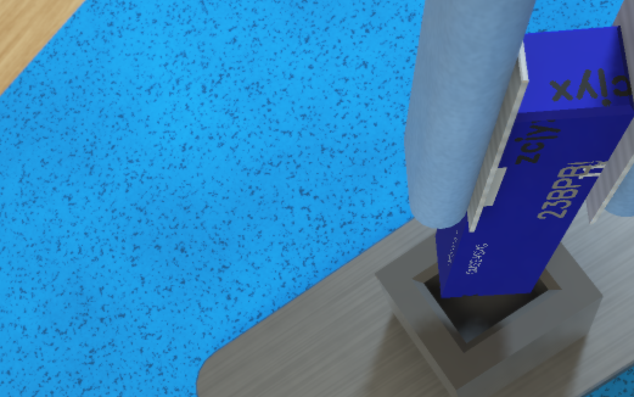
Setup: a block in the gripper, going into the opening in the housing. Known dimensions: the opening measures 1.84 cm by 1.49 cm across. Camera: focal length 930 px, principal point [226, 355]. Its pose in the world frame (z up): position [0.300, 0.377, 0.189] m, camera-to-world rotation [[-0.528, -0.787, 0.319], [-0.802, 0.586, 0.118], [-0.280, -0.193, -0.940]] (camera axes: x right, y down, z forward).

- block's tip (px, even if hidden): [481, 265]
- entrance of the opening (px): [484, 284]
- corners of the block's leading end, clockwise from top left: [439, 241], [517, 236], [524, 290], [444, 295]
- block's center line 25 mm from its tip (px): [506, 205]
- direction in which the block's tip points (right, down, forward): [0.10, 0.29, 0.95]
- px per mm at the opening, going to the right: 5.4
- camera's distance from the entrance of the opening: 18.7 cm
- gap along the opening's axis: 8.5 mm
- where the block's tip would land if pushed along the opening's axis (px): [482, 278]
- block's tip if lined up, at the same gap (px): [483, 271]
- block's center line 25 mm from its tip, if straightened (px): [477, 221]

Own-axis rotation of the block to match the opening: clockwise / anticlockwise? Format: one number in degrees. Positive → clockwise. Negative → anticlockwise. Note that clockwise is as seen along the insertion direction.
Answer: -29

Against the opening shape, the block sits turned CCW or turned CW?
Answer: CW

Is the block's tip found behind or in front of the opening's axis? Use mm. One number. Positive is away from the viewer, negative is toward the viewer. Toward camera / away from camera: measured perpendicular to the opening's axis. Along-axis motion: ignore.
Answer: +1.3

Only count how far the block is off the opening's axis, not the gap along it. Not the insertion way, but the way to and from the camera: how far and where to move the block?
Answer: 1.3 mm closer to the camera

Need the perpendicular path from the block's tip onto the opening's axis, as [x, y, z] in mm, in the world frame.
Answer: [-1.3, 0.4, 0.0]

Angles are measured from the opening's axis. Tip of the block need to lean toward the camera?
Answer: No

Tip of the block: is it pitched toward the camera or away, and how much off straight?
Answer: Toward, 5°

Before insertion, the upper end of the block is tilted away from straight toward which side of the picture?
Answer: Right

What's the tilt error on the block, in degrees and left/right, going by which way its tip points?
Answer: 10° left

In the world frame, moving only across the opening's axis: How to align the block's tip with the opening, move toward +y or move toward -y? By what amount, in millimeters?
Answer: 0.4 mm +y

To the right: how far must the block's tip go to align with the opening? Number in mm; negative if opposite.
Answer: +0.4

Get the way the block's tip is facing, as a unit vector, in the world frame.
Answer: [0.02, 0.20, -0.98]
